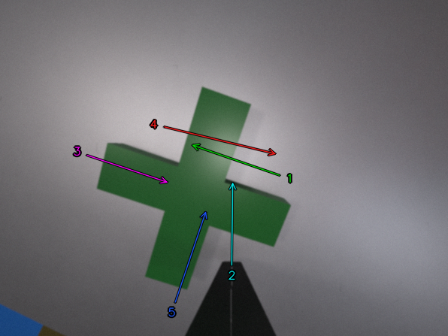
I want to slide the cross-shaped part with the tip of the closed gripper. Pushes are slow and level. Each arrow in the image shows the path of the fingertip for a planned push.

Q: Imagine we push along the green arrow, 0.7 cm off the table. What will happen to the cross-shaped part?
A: It slides, and turns counterclockwise by about 25° (seen from above).

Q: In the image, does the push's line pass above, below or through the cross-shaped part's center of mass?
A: Above it

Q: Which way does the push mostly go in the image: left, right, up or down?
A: left
